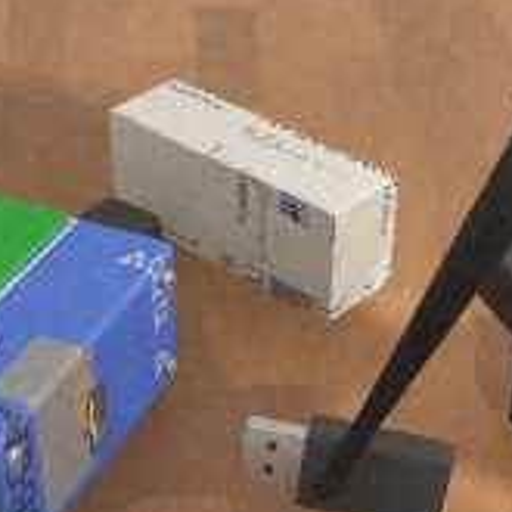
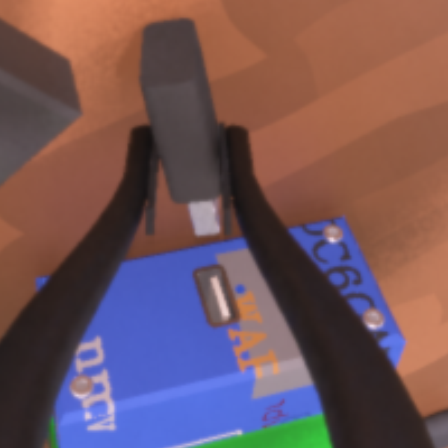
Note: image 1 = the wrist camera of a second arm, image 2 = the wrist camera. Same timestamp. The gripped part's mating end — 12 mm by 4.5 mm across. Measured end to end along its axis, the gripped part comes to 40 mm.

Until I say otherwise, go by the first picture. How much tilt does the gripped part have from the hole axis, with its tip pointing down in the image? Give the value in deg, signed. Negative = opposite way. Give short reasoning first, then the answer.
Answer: Tip at (243, 446)
30 mm back along its center line: (394, 478)
If it were straight, that would be at (388, 488)
The difference has a component of 11.7 px up in the image
At about 5.2 px/mm, that's 11.7 / 5.2 = 2.2 mm
Its tail end leans asin(2.2 / 30) = 4° that way, so its tip points down in the image
=> 4
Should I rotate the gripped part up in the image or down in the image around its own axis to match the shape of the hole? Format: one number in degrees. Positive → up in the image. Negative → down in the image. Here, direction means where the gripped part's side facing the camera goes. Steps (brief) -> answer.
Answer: Across its tip, its midline runs from (239, 473) to (247, 419)
Matched to the hole, that would run from (240, 468) to (246, 423)
So it's rolled about 15° up in the image
=> -15
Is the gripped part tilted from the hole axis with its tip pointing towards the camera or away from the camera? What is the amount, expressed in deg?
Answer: Towards, 12 deg
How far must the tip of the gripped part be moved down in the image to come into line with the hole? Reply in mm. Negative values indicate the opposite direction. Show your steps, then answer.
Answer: Tip at (243, 446), hole at (97, 418)
Gap along the axis ≈ 29.7 mm
Pushed straight in, it lands at (106, 406)
Its miss has a component of 13.7 px up in the image
Scale that way ≈ 5.03 px/mm
Offset = 13.7 / 5.03 = 2.7 mm
=> 2.7
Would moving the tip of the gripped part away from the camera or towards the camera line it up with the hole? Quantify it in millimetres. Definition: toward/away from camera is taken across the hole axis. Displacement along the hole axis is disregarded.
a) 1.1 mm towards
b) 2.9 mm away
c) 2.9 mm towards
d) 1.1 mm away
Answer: c
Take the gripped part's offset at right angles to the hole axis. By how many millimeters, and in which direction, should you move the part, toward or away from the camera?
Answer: 2.9 mm toward the camera
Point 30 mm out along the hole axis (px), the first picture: (236, 459)
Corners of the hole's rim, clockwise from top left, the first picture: (101, 385), (105, 435), (93, 450), (89, 400)
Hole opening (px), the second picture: (216, 295)
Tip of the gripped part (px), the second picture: (207, 210)
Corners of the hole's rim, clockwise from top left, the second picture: (196, 272), (219, 267), (236, 318), (212, 323)
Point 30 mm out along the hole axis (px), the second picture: (227, 205)
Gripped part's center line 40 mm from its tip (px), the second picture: (168, 52)
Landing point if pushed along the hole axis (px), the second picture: (198, 298)
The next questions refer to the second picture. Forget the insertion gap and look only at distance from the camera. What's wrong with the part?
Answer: Too close to the camera.
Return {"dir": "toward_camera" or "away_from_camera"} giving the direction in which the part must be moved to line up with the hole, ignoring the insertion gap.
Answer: {"dir": "away_from_camera"}
